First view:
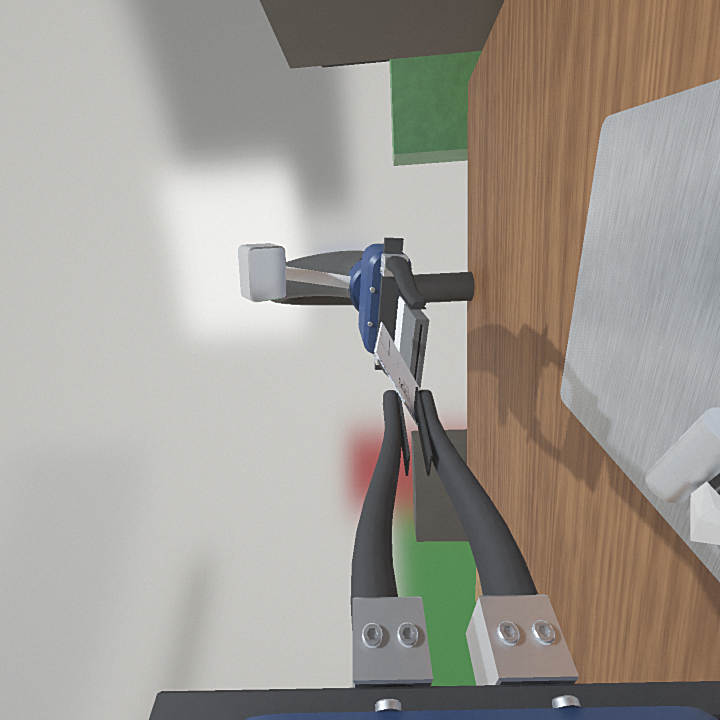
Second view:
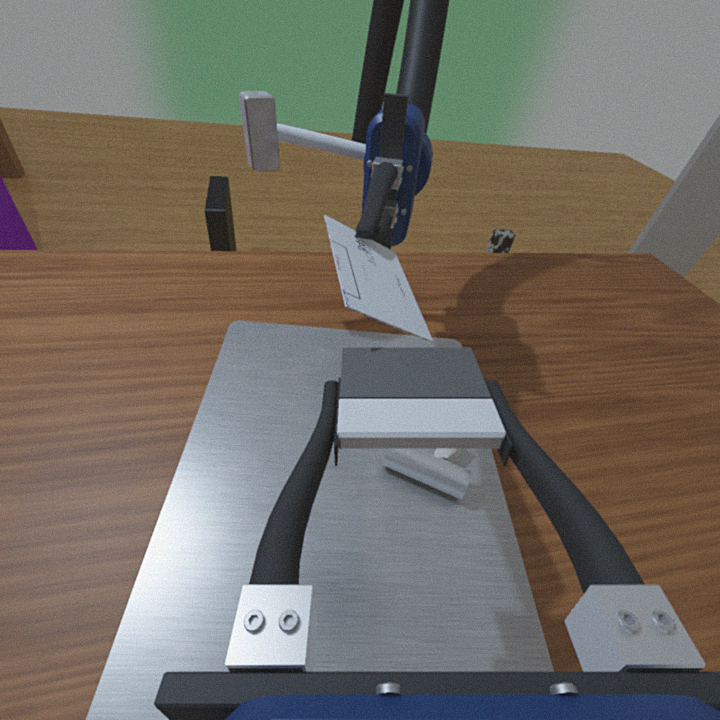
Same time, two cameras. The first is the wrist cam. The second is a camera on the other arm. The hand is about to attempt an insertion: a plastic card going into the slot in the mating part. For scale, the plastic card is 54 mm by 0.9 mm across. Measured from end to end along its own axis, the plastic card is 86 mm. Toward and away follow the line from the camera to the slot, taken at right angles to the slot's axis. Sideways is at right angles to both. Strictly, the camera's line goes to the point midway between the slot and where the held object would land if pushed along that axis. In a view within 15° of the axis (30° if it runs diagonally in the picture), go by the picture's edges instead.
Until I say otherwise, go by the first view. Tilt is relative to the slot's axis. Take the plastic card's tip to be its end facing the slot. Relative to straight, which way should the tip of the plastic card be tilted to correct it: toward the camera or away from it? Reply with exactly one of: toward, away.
toward

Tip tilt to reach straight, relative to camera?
14.4° toward the camera.

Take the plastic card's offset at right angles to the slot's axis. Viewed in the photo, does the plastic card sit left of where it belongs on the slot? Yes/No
Yes

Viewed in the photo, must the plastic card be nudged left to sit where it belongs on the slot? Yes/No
No

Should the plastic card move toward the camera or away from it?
away

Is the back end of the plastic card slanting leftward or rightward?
It slants leftward.

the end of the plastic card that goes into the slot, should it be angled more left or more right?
left

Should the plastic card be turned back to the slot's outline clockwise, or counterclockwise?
clockwise

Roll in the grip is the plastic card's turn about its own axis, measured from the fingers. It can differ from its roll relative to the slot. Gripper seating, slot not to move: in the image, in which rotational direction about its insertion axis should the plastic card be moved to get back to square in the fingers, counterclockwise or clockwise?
Clockwise
